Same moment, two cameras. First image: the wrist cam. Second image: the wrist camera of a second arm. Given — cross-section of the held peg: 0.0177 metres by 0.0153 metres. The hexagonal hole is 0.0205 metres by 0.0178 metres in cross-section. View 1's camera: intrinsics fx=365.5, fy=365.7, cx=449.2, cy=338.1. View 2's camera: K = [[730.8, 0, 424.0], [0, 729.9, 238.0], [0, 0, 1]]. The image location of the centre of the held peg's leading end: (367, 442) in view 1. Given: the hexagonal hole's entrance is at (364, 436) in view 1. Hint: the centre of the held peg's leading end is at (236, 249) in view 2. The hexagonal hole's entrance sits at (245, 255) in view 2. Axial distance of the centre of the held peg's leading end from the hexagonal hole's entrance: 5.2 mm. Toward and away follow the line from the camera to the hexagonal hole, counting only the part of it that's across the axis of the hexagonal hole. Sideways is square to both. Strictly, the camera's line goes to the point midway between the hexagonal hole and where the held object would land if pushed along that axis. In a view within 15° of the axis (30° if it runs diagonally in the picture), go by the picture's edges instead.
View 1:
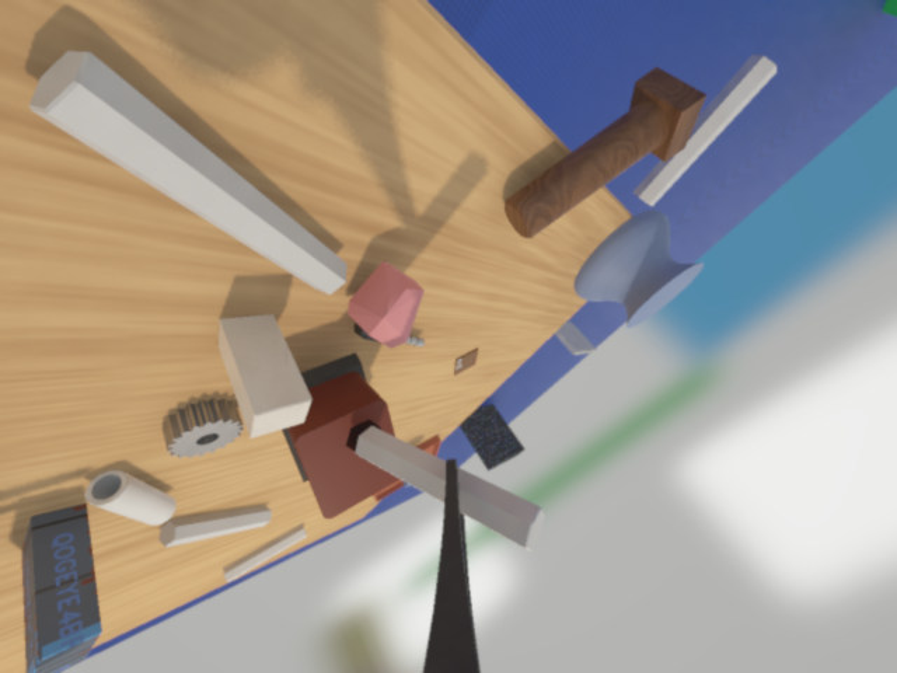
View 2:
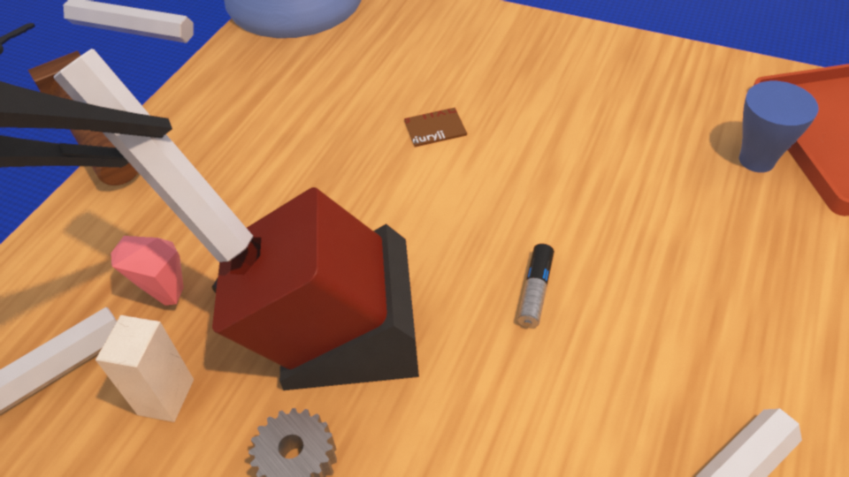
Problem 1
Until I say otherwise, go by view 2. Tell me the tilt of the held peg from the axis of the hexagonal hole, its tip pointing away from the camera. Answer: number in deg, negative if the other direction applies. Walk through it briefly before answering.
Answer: If it were straight, the held peg would be seen about 60° from end-on
It's seen about 74° from end-on
Its tail end leans 74 - 60 = 14° away from the camera, so its tip points towards the camera
Answer: -14
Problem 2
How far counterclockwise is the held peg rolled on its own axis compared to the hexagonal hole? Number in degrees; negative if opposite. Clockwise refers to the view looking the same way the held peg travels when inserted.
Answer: -1
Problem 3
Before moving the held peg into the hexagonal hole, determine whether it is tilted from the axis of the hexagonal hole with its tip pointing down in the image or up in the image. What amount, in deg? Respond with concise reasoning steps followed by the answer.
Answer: Tip at (236, 249)
50 mm back along its center line: (153, 154)
If it were straight, that would be at (134, 186)
The difference has a component of 38.0 px up in the image
At about 2.67 px/mm, that's 38.0 / 2.67 = 14.2 mm
Its tail end leans asin(14.2 / 50) = 16° that way, so its tip points down in the image
Answer: 16 deg down
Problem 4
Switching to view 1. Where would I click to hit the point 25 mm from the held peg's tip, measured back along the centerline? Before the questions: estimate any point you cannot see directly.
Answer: (403, 460)
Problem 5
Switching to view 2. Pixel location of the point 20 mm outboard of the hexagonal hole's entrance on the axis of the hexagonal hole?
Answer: (208, 232)
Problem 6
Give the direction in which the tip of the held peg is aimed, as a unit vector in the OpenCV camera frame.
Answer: [0.54, 0.74, 0.41]
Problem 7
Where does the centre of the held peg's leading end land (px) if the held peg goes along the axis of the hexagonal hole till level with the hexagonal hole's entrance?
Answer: (246, 255)
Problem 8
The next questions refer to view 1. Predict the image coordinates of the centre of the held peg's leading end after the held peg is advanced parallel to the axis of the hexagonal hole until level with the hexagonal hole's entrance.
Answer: (363, 437)
